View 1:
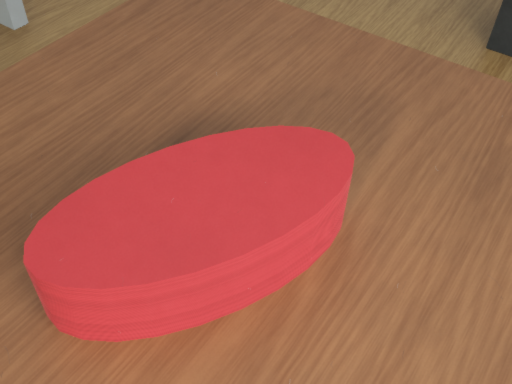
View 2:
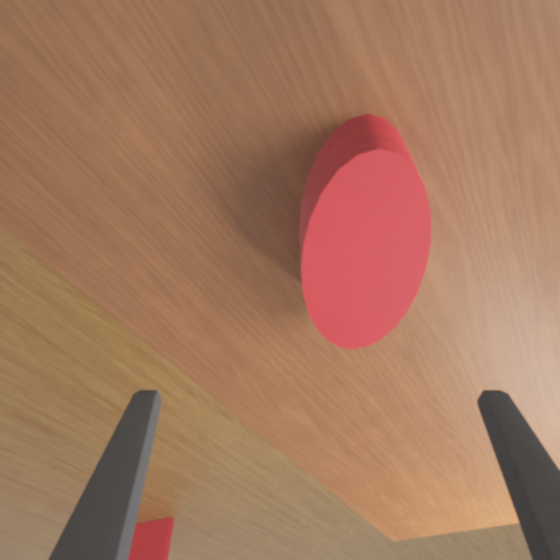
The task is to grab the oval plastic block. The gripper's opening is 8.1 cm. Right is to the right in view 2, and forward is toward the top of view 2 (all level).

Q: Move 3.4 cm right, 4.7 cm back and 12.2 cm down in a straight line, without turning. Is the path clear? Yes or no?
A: Yes
